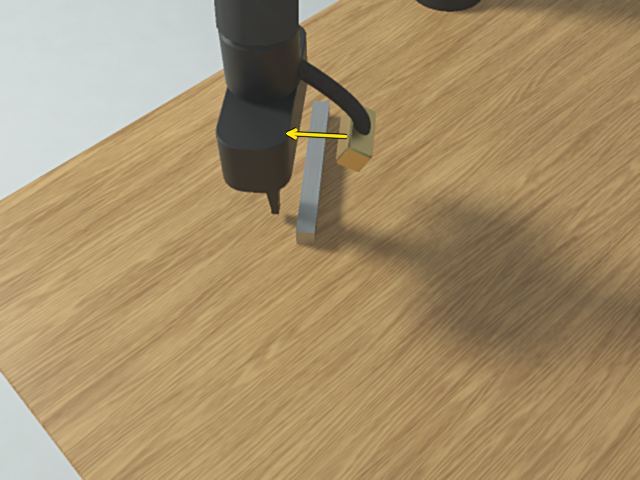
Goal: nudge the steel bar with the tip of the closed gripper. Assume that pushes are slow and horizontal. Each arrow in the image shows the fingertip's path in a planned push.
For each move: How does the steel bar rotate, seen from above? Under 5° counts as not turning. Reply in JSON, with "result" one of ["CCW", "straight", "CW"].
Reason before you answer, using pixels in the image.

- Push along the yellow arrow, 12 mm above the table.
Center of mass: (313, 168)
Path: (345, 136) to (287, 133)
Looking along the push, its line passes 43 mm right of the center of mass.
Pushing on the right turns it counterclockwise.
Answer: {"result": "CCW"}
